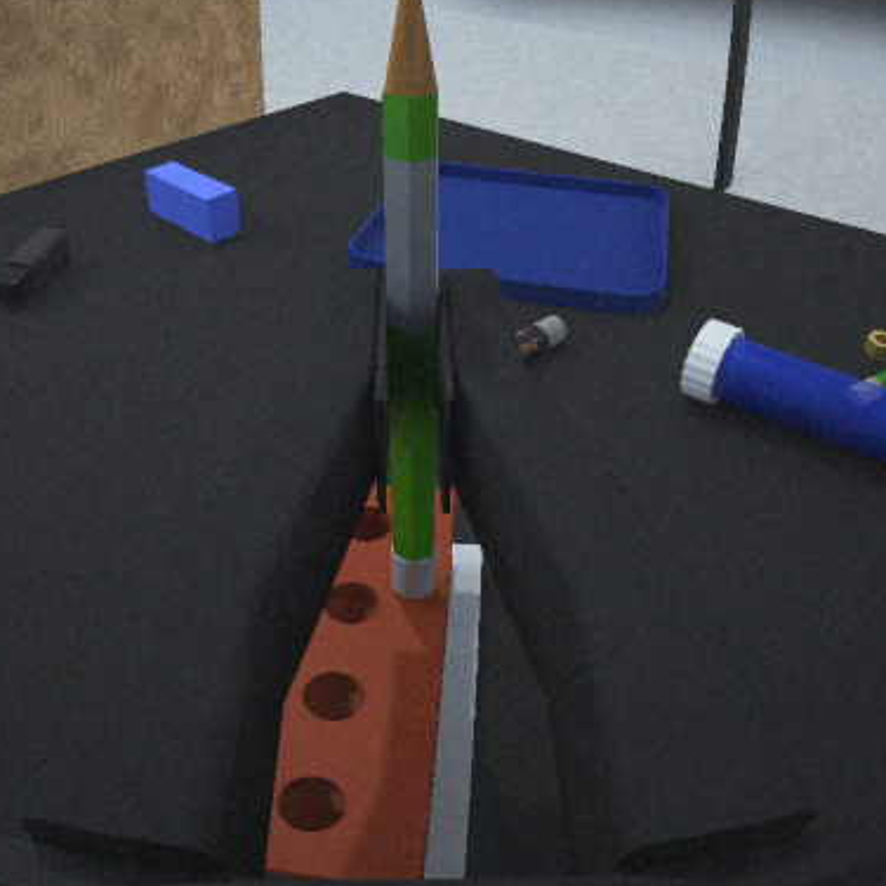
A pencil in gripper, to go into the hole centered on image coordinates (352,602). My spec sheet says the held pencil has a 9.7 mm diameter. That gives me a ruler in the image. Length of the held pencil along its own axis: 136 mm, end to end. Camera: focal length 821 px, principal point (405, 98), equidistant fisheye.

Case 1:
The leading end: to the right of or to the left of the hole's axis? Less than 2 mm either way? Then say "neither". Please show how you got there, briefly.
Leading end at (414, 584), hole at (352, 602)
Gap along the axis ≈ 1.3 mm
Pushed straight in, it lands at (414, 588)
Its miss has a component of 62.7 px to the right
Scale that way ≈ 4.53 px/mm
Offset = 62.7 / 4.53 = 13.8 mm
So: right
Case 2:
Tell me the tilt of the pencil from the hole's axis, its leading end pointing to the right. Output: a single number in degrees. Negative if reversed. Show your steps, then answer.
Leading end at (414, 584)
50 mm back along its center line: (413, 419)
If it were straight, that would be at (416, 419)
The difference has a component of 2.7 px to the left
At about 5.34 px/mm, that's 2.7 / 5.34 = 0.5 mm
Its top leans asin(0.5 / 50) = 1° that way, so its leading end points to the right
So: 1
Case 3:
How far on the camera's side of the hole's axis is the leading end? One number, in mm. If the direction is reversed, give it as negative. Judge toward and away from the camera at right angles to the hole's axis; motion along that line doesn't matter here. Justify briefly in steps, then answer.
Leading end at (414, 584), hole at (352, 602)
Gap along the axis ≈ 1.3 mm
Pushed straight in, it lands at (414, 588)
Its miss has a component of 13.2 px further from the camera
Scale that way ≈ 3.34 px/mm
Offset = 13.2 / 3.34 = 4.0 mm
So: -4.0
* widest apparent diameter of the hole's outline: 56 px
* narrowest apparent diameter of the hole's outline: 42 px
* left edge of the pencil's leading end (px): (397, 585)
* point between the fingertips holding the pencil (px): (412, 324)
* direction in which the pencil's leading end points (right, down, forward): [0.01, 0.96, 0.29]
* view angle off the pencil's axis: 39 deg
